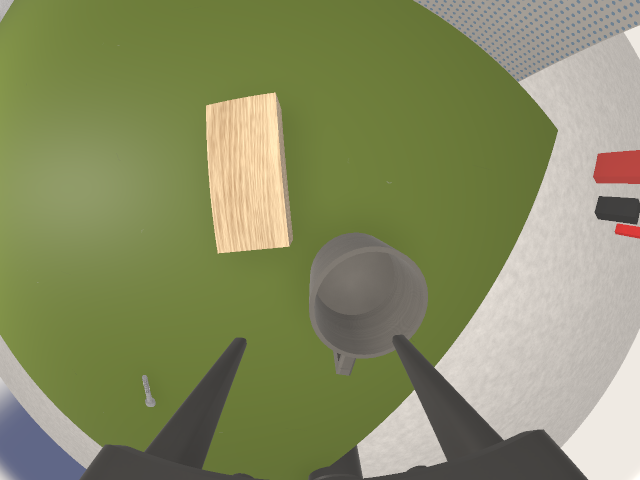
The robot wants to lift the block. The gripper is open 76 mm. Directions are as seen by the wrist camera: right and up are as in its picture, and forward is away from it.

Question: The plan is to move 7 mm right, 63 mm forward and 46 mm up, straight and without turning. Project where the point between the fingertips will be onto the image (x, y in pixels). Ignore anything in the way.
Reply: (328, 248)

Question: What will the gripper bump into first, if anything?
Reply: The mug

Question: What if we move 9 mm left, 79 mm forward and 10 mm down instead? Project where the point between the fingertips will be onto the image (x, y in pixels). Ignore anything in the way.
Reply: (308, 317)

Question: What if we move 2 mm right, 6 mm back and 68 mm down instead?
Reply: (322, 445)

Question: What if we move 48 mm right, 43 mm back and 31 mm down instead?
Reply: (432, 435)

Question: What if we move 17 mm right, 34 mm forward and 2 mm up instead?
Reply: (346, 319)

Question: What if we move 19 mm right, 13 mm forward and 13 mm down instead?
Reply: (353, 354)

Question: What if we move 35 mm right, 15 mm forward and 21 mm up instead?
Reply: (382, 297)

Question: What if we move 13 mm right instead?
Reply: (344, 343)

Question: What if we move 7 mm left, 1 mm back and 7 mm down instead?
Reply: (307, 356)
